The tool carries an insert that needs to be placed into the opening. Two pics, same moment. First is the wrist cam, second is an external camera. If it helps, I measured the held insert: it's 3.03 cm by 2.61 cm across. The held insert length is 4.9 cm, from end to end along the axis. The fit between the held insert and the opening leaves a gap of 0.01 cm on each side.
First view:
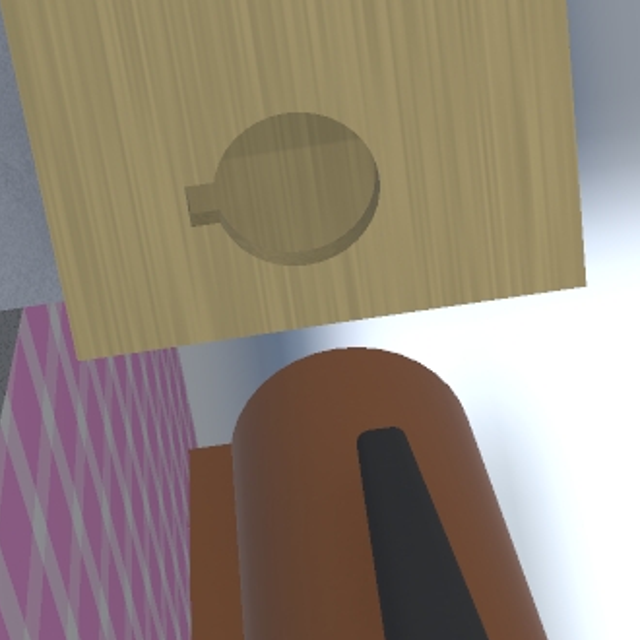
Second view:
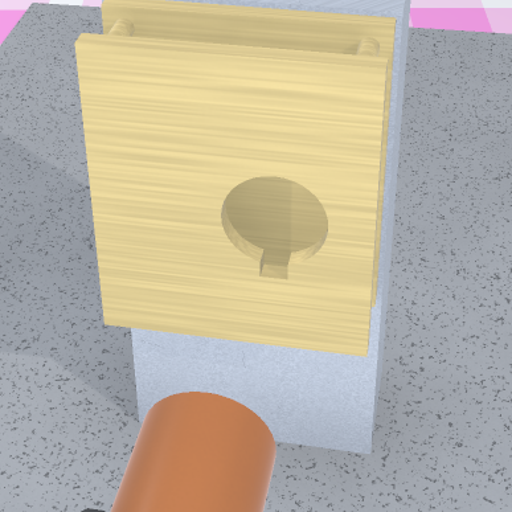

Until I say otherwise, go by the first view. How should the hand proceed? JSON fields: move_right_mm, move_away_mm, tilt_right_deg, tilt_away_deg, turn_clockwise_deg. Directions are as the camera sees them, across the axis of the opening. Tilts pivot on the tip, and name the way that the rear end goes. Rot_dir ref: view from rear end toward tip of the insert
{"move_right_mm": 0.0, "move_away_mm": 0.0, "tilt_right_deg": 0, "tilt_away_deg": 0, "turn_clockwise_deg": 0}
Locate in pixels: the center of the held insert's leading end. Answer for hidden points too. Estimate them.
[351, 453]
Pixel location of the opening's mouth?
[296, 190]
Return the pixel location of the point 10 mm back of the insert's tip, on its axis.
[362, 510]
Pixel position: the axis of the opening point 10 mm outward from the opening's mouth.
[301, 216]
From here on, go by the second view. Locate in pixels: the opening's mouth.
[274, 221]
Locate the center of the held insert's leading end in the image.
[208, 442]
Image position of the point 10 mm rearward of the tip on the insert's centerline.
[196, 482]
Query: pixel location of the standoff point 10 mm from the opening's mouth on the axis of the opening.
[266, 246]
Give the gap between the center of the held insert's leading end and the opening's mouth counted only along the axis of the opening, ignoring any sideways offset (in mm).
72.6 mm
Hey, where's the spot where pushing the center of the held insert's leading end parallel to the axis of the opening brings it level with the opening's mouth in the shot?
[274, 221]
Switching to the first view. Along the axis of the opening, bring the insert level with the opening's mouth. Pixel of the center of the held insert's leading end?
[296, 190]
